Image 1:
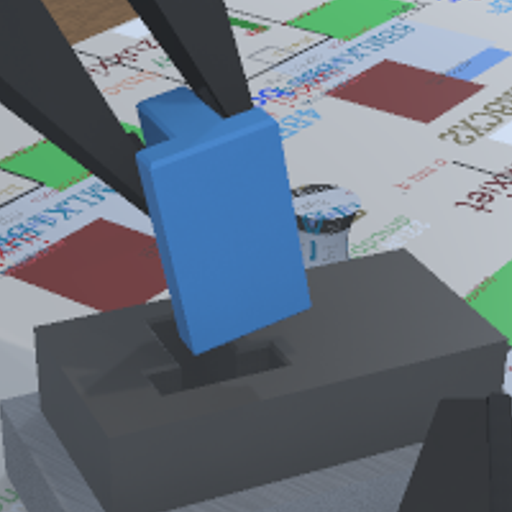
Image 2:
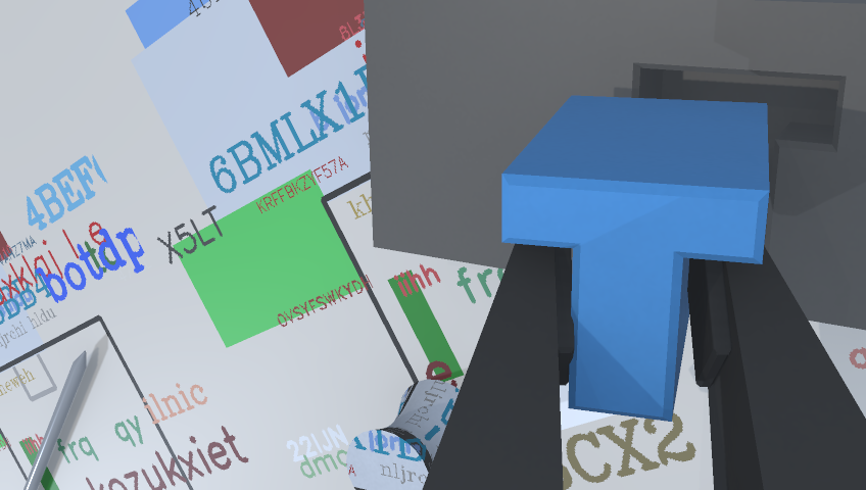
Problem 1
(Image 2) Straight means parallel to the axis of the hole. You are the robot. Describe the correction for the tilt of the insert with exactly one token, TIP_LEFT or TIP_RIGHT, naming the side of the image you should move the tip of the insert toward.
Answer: TIP_RIGHT
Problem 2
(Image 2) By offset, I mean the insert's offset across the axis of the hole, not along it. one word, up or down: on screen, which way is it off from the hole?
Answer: down
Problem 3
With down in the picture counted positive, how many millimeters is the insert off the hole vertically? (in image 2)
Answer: 2 mm
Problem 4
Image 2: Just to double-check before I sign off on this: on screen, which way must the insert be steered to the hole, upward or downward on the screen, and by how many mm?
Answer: Upward, 2 mm
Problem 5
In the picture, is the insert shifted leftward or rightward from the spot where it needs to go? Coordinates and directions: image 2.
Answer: It's shifted leftward.
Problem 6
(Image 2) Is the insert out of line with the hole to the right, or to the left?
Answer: left
